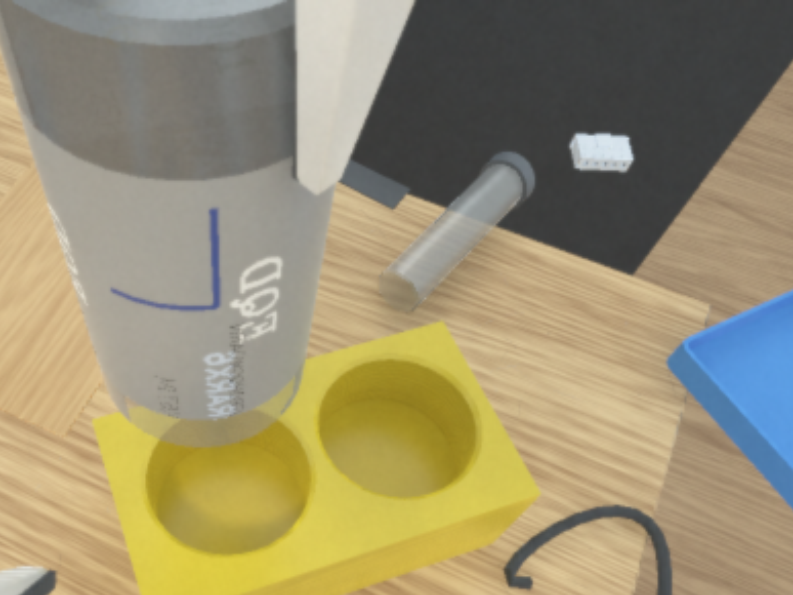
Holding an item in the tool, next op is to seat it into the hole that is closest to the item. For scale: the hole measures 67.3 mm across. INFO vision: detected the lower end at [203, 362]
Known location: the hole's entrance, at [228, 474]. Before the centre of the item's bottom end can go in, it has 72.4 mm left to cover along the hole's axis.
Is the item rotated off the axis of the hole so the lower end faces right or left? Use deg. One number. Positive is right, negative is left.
-1
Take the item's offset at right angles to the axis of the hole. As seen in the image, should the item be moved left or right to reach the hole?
Right
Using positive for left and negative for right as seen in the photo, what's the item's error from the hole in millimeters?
+5.3 mm
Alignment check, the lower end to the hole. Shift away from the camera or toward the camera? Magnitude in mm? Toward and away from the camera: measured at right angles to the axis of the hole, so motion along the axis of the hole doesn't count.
Toward, 3.4 mm
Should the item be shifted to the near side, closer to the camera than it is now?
Yes
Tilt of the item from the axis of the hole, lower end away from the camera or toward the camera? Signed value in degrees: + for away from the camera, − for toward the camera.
0
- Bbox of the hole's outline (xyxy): [145, 403, 311, 552]
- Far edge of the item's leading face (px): [198, 289]
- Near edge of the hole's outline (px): [235, 552]
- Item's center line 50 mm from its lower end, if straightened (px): [190, 237]
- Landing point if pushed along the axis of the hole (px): [214, 467]
